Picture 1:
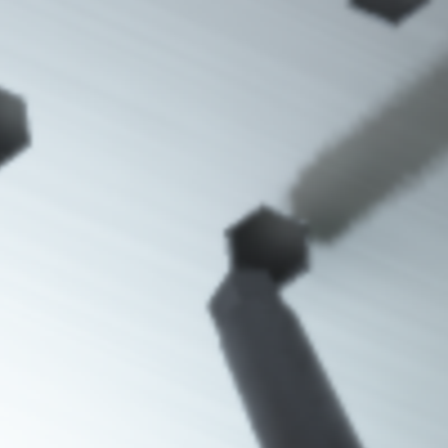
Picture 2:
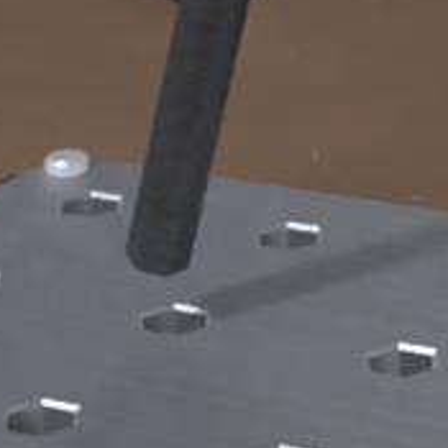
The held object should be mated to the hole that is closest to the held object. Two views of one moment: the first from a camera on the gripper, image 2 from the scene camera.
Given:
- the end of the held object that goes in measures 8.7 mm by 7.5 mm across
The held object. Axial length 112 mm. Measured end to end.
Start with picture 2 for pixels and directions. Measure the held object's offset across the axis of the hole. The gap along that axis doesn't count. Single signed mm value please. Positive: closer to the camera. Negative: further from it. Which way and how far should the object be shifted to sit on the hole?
-3
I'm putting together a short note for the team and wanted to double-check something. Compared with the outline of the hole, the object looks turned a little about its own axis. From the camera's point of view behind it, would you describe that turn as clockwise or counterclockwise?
Counterclockwise
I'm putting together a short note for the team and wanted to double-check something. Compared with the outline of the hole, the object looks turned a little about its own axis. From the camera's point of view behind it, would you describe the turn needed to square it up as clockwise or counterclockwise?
Clockwise
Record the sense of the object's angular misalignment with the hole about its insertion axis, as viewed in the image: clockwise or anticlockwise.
anticlockwise
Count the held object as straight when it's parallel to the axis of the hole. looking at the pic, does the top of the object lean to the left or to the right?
right
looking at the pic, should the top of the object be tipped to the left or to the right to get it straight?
left
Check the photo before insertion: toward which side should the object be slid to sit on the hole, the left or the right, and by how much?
The right, 2 mm
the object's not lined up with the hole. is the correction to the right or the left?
to the right
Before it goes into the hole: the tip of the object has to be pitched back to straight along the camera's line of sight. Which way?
Toward the lens
